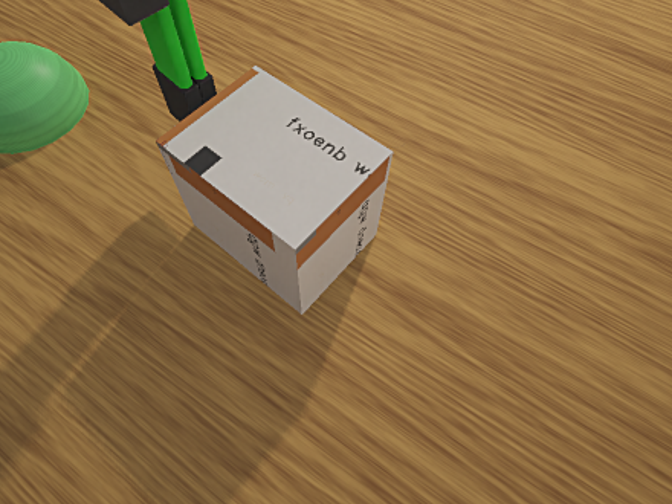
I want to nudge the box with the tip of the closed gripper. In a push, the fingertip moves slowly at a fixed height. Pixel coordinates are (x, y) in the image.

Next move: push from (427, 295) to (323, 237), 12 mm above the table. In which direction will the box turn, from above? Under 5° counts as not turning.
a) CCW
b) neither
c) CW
b
